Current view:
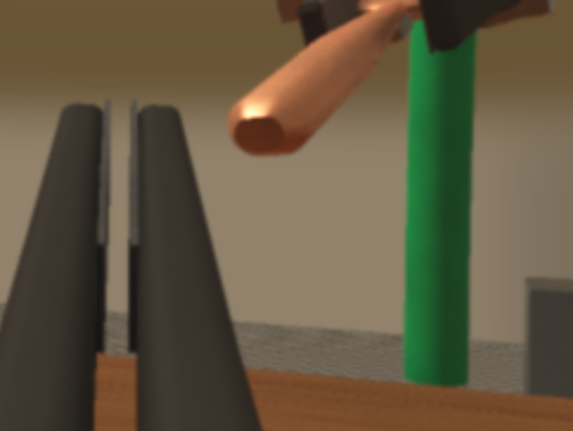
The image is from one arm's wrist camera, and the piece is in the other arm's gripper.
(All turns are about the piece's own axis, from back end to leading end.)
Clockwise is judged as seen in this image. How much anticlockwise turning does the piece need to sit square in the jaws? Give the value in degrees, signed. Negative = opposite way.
3
